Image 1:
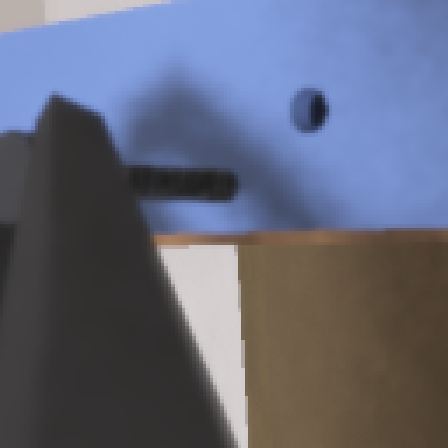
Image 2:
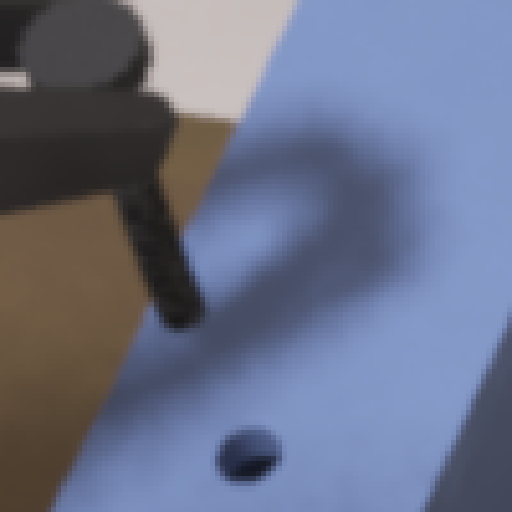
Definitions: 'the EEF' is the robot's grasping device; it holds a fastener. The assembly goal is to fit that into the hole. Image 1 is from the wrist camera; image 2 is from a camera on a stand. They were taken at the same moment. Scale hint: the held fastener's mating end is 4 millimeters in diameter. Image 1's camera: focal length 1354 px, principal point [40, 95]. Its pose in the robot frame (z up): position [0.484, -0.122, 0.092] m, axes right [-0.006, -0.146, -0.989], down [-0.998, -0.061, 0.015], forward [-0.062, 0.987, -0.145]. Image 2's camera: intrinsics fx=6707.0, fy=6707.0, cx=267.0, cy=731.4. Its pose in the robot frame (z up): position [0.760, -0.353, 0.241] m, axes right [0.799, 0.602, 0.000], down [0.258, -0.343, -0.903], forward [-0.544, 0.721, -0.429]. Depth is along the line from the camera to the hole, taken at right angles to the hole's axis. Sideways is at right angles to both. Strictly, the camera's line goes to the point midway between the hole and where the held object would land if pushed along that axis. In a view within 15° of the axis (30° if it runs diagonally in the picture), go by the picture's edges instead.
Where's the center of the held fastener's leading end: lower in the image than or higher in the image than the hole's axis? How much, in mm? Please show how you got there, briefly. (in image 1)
Tip at [227, 186], hole at [309, 110]
Gap along the axis ≈ 4.3 mm
Pushed straight in, it lands at [250, 186]
Its miss has a component of 77.6 px toward the bottom of the picture
Scale that way ≈ 8.59 px/mm
Offset = 77.6 / 8.59 = 9.0 mm
Answer: Lower, 9.0 mm

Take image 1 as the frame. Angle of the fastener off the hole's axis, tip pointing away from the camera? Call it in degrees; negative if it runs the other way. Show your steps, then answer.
Tip at [227, 186]
30 mm back along its center line: [28, 177]
If it were straight, that would be at [40, 185]
The difference has a component of 12.6 px further from the camera
At about 6.74 px/mm, that's 12.6 / 6.74 = 1.9 mm
Its back end leans asin(1.9 / 30) = 4° that way, so its tip points nearer to the camera
Answer: -4

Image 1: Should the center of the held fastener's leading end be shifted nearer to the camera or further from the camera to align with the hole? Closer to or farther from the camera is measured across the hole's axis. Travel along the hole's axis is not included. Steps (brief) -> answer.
Image 1: tip at [227, 186], hole at [309, 110]
Image 2: tip at [182, 313], hole at [248, 455]
Let g be the gap along the axis, d the offset away from image 1's camera, and s the offset downward in image 1
s ≈ 9.0 mm
In image 1 it looks 8.7 mm out along the axis: 0.58 g + 0.81 d - 0.04 s = 8.7
In image 2 it looks 0.2 mm across the axis (right is positive): 0.76 d - 0.65 s = 0.2
Solving: g = 4.5 mm, d = 8.0 mm
Answer: Nearer
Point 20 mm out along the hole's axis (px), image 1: [195, 102]
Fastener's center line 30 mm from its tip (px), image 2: [90, 65]
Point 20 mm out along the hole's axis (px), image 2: [176, 308]
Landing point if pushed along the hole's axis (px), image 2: [198, 345]
